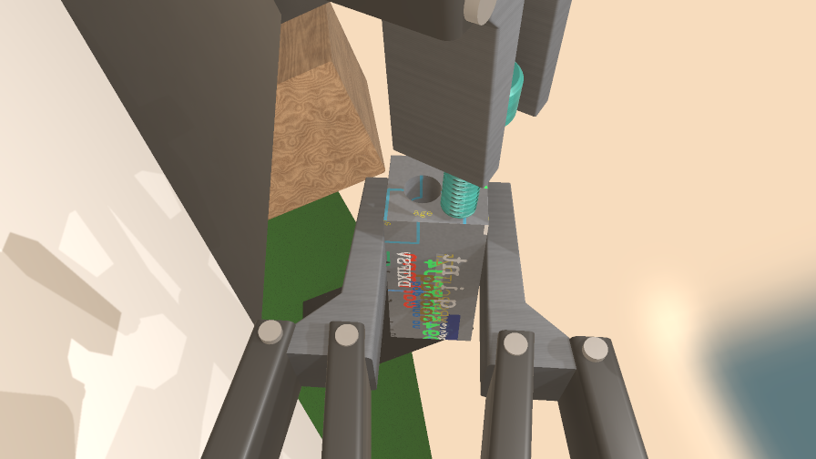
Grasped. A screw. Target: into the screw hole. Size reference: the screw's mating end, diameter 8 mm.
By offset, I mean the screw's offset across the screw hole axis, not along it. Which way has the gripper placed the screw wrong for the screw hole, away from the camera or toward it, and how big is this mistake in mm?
Toward the camera, 6.0 mm.

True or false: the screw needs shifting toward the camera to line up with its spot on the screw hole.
False

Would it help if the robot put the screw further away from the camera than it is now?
Yes

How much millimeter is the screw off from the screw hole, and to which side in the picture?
7.9 mm to the right
